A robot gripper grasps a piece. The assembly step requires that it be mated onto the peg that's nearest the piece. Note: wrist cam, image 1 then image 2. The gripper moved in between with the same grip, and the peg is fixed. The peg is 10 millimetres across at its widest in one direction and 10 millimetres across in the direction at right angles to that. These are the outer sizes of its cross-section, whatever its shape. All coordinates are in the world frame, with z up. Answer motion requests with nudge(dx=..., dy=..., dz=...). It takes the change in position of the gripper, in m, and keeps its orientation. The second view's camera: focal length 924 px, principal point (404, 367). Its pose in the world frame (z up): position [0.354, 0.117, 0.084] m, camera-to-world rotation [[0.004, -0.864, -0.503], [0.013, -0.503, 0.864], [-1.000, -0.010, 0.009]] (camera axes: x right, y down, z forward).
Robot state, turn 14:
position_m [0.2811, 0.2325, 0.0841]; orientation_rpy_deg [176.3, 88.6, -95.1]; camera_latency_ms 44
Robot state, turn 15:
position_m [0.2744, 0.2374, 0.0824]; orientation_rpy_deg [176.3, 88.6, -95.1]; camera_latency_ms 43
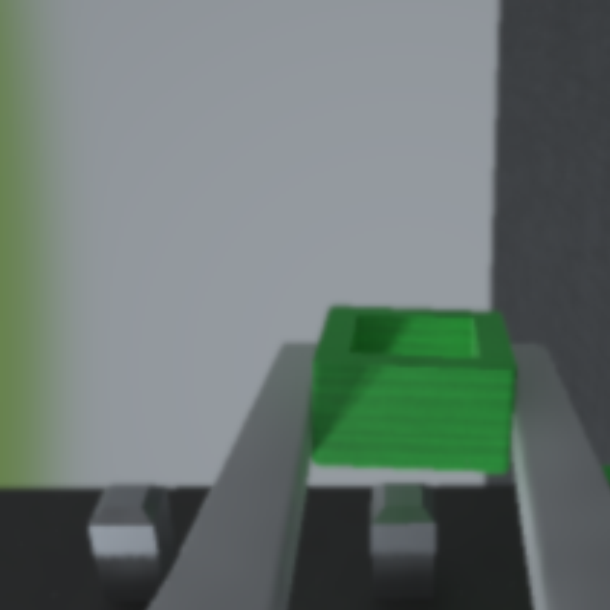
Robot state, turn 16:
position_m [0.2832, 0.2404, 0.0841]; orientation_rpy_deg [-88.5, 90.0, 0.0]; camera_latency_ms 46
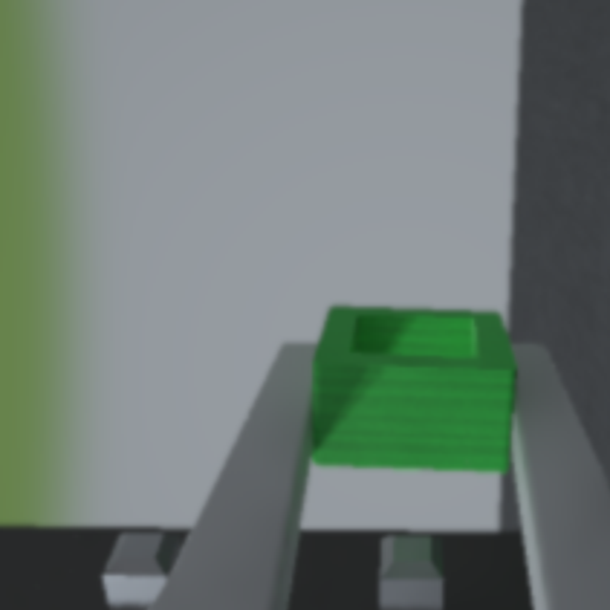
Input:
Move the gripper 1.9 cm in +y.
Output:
nudge(dx=0.0000, dy=0.0190, dz=0.0000)
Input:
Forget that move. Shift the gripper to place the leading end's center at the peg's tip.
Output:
nudge(dx=-0.0224, dy=-0.0012, dz=-0.0003)
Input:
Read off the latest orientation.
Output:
[-88.5, 90.0, 0.0]
